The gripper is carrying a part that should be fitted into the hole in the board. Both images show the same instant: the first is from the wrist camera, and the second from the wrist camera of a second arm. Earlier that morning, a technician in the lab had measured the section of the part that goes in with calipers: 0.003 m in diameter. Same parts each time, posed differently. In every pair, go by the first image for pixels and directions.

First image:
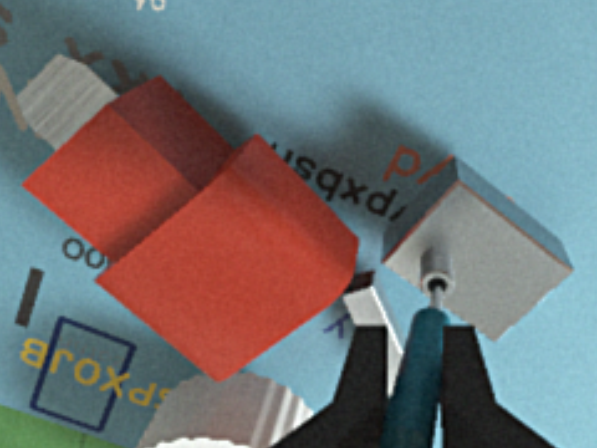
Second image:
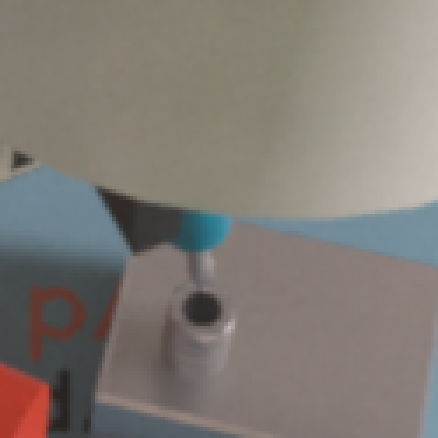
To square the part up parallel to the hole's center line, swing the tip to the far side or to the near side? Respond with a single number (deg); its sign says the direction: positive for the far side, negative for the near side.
-5
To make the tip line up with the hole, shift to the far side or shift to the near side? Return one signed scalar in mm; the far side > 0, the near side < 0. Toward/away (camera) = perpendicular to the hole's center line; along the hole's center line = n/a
+1.3
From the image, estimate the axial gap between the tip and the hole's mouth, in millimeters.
2.5 mm

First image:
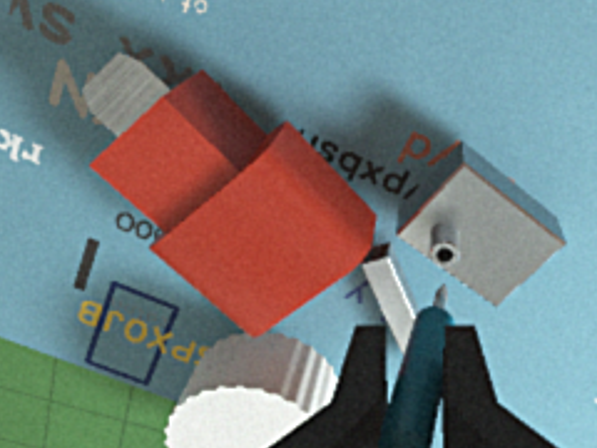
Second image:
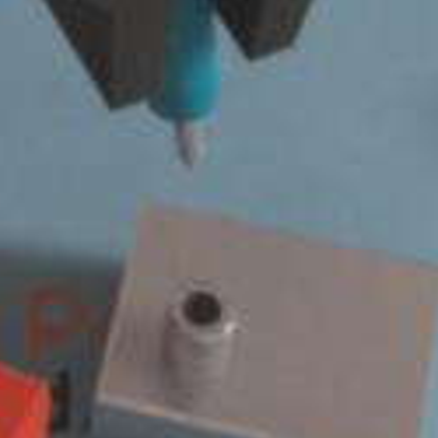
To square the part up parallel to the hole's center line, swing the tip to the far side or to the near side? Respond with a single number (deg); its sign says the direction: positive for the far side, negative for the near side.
-5
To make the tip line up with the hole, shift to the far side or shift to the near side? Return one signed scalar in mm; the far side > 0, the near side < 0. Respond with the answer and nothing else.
+6.7
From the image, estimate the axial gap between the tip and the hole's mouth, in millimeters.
23.9 mm

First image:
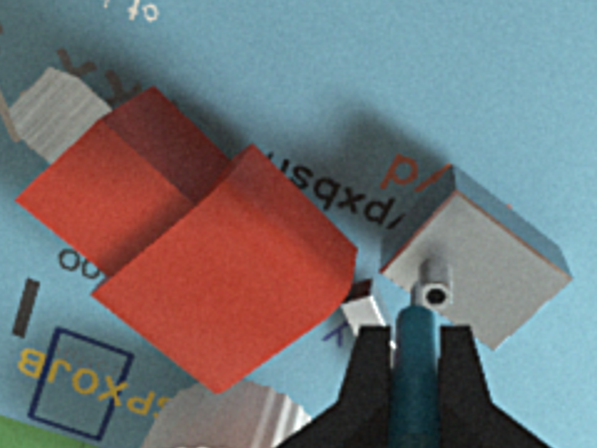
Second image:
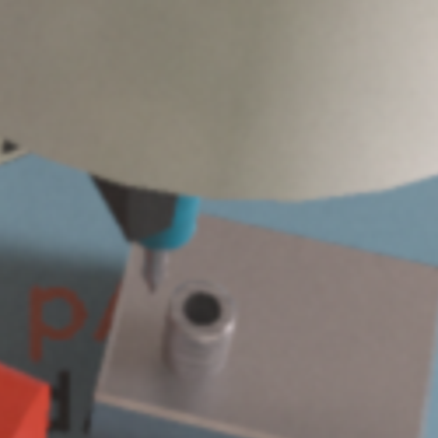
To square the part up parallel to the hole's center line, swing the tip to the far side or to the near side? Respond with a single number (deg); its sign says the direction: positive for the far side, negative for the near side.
-2
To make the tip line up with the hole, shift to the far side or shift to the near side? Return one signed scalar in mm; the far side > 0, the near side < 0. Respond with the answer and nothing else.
+4.8
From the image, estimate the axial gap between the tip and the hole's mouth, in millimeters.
0.2 mm

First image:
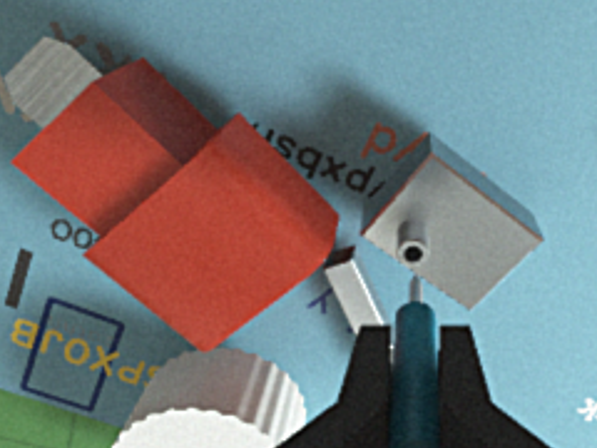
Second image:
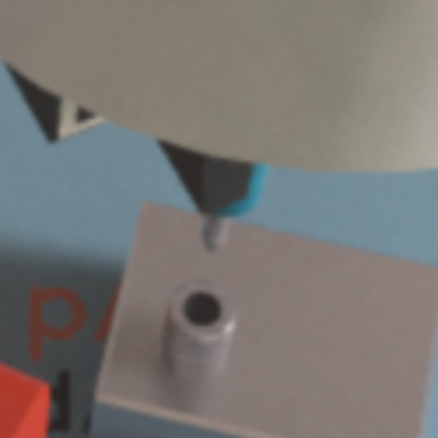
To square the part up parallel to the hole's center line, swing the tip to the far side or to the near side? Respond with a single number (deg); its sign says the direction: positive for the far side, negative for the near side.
+2
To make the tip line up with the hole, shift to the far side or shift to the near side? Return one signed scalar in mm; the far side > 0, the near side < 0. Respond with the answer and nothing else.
+1.4
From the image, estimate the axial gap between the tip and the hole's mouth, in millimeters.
11.8 mm
